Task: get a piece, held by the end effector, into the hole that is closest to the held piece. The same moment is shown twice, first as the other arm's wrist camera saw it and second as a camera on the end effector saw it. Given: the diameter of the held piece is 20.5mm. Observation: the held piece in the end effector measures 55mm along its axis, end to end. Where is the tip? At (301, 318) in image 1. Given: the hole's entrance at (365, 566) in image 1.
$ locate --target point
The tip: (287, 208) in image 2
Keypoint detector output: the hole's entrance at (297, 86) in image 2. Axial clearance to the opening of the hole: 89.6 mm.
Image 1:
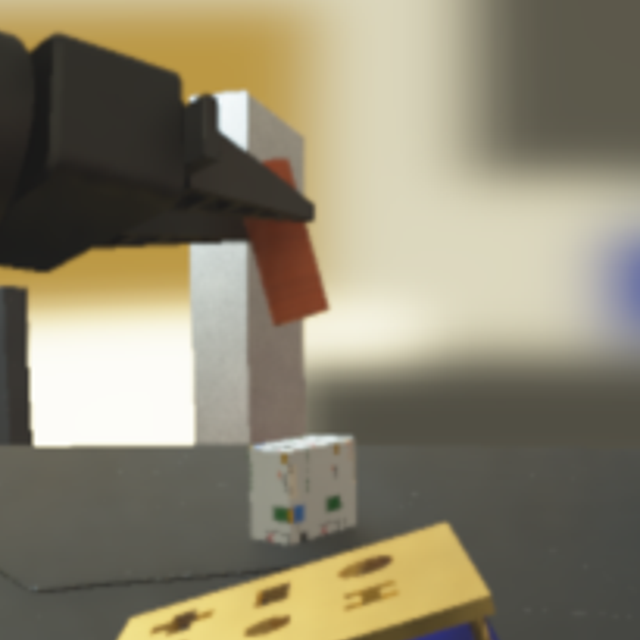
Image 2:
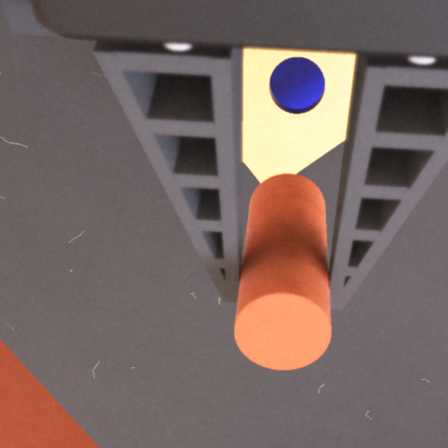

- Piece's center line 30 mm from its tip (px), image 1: (279, 235)
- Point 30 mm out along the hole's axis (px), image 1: (340, 486)
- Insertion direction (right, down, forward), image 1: [0.27, 0.94, 0.22]
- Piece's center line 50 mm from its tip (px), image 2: (283, 319)
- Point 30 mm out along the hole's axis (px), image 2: (295, 113)
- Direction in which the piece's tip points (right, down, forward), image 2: [0.05, -0.63, 0.78]
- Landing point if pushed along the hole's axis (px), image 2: (294, 100)
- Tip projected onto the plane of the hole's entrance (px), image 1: (375, 560)
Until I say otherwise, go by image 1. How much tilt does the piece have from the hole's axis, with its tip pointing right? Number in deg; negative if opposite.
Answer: -1
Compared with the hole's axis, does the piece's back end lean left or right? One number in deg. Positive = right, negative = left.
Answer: 1
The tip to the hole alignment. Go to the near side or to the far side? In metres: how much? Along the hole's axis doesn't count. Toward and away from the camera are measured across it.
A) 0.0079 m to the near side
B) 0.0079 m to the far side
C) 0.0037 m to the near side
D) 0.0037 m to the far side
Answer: C
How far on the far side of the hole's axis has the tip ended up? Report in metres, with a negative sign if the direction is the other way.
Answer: 0.0037
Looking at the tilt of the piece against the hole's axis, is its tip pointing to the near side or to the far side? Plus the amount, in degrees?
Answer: Near side, 2°
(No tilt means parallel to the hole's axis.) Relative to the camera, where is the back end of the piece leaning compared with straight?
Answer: Away from the camera
